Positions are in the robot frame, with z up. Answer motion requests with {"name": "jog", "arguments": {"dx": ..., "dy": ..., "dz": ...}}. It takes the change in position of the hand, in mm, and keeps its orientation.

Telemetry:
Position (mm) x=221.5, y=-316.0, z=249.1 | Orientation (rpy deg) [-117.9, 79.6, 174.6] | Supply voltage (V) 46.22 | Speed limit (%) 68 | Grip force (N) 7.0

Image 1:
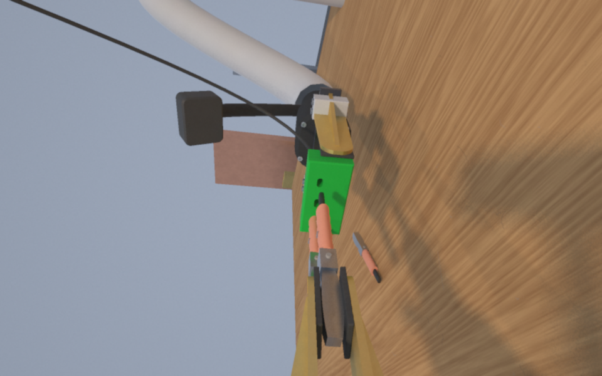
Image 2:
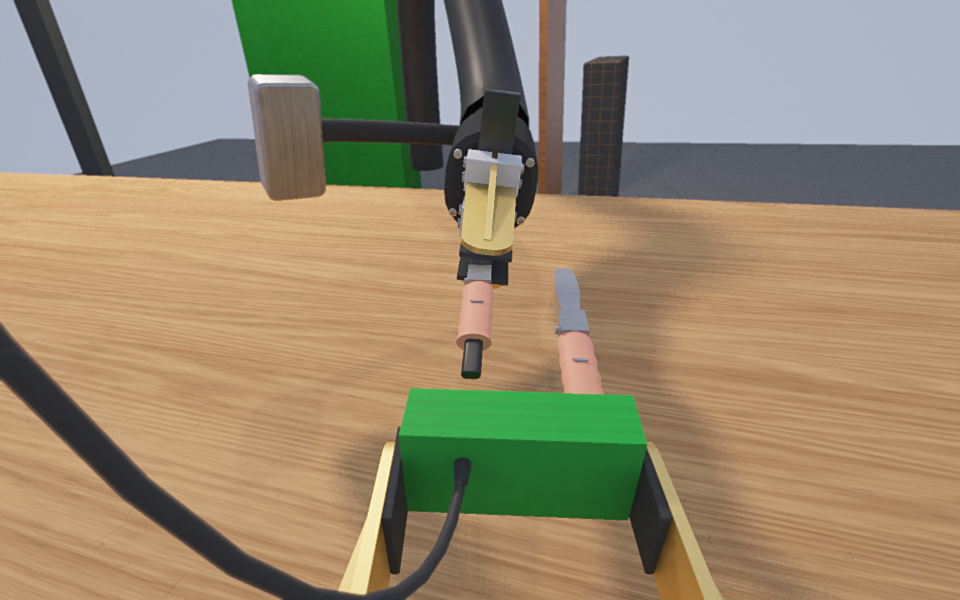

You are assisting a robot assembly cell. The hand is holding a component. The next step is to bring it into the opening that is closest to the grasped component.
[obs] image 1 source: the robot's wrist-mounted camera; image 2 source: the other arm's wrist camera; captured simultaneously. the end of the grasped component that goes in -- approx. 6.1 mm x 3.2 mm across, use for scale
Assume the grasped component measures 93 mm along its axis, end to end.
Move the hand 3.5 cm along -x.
{"name": "jog", "arguments": {"dx": -35.0, "dy": 0.0, "dz": 0.0}}
